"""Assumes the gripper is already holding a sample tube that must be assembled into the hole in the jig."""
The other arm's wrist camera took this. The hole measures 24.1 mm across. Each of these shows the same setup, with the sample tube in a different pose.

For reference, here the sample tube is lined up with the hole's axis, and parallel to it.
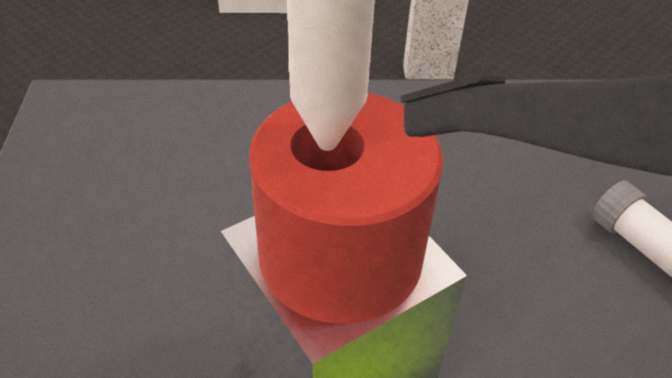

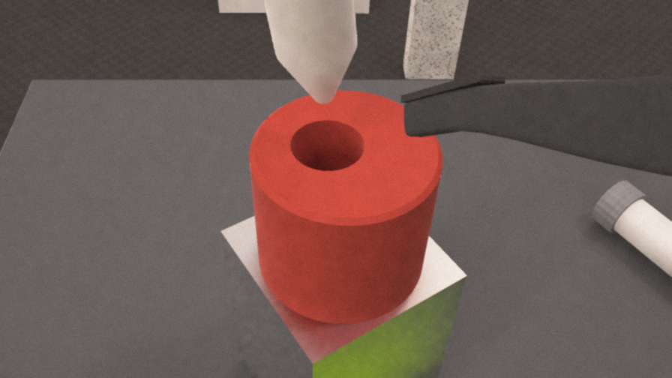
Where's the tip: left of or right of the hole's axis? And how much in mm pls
left, 1.4 mm
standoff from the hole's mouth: 18.4 mm

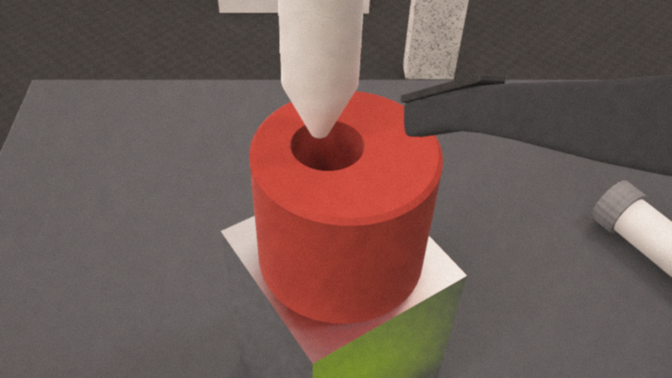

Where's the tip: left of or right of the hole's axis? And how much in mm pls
left, 2.6 mm
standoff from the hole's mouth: 2.6 mm

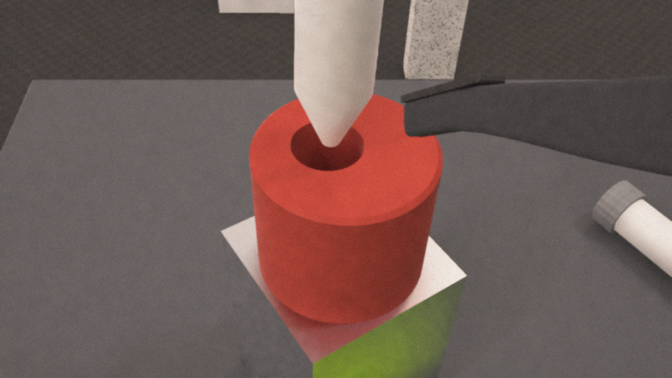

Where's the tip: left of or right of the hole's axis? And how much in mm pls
right, 1.0 mm
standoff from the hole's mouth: 5.3 mm
